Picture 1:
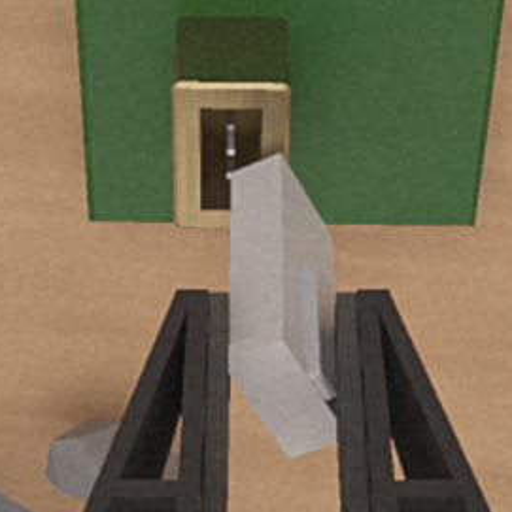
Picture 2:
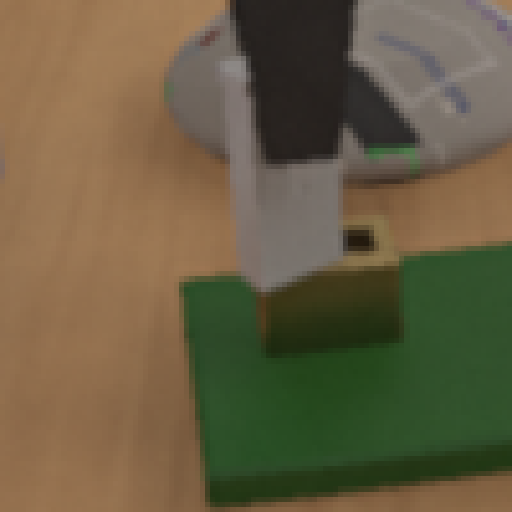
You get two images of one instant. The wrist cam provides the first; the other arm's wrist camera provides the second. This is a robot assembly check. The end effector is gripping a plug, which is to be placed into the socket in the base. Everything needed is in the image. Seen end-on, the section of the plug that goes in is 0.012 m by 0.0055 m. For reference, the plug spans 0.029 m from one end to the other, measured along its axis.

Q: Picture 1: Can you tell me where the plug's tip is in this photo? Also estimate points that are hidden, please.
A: (282, 203)
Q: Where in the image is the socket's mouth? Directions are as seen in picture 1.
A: (230, 160)
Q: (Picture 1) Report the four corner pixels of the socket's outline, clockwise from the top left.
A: (199, 108), (262, 108), (260, 211), (200, 210)
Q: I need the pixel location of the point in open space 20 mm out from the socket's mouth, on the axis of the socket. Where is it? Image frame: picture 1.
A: (228, 290)
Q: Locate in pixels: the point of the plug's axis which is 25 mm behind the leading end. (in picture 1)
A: (285, 370)
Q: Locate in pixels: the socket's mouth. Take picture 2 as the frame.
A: (324, 244)
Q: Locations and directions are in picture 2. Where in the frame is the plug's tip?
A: (290, 268)
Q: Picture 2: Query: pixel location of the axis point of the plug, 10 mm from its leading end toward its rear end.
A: (286, 198)
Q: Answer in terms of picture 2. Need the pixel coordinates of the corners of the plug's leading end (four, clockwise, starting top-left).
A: (238, 275), (317, 243), (342, 260), (263, 294)
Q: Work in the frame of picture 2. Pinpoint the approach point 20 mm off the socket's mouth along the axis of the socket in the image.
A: (317, 104)
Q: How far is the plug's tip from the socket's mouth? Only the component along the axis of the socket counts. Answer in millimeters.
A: 0.4 mm
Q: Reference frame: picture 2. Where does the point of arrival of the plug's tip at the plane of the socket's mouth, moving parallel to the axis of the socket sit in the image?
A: (291, 270)
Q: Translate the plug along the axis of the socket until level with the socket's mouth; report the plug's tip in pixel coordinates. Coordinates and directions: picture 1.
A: (282, 201)
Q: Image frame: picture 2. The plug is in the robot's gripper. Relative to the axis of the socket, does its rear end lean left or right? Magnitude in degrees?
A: Right, 0.1 deg
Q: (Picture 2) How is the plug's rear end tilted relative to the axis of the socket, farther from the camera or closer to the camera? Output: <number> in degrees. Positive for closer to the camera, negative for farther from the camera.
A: -0.3
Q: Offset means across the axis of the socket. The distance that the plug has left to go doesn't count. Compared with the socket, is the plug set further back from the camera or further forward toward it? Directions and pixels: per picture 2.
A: Further forward
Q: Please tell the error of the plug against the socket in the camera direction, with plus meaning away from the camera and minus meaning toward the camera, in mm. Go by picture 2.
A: -5.9 mm
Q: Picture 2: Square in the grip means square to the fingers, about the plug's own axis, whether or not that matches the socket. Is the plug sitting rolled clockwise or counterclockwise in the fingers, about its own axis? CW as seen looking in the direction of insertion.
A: Counterclockwise
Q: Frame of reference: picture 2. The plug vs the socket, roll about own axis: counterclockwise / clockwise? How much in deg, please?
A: Counterclockwise, 28.1 deg
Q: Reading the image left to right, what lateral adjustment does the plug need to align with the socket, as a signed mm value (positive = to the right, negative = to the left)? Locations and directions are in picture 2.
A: +4.4 mm
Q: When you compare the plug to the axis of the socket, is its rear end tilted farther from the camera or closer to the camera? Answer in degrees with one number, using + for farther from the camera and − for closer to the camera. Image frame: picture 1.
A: -0.2
